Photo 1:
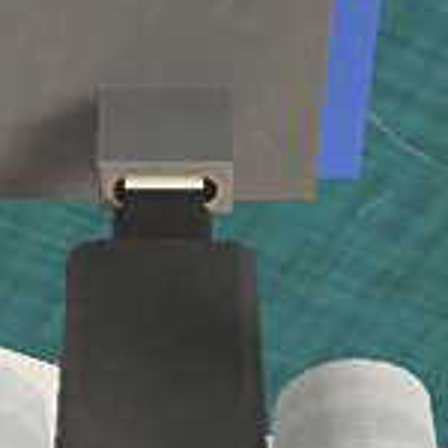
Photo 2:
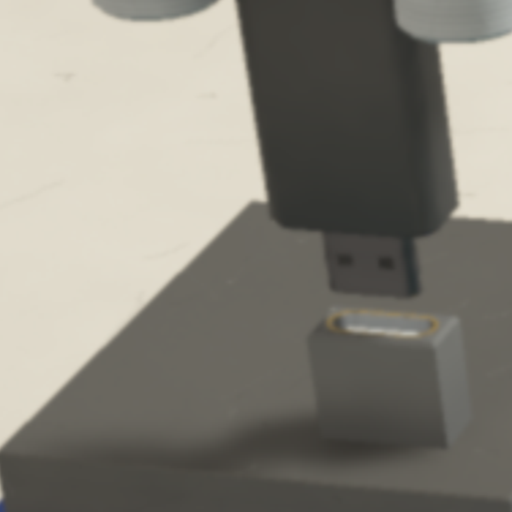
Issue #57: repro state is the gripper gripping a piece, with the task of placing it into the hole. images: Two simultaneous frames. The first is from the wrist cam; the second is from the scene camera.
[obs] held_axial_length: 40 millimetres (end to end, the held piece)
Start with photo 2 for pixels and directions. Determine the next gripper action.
It's lined up and straight, so push it straight in.
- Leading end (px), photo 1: (162, 213)
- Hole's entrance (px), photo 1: (164, 190)
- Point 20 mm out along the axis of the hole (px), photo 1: (165, 365)
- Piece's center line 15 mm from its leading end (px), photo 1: (161, 345)
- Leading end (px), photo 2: (376, 290)
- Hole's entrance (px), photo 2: (382, 324)
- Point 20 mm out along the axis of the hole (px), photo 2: (352, 107)
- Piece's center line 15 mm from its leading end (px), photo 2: (353, 128)
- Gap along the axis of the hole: 3 mm
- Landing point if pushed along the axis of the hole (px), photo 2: (380, 322)
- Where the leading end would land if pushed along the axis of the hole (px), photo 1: (162, 188)
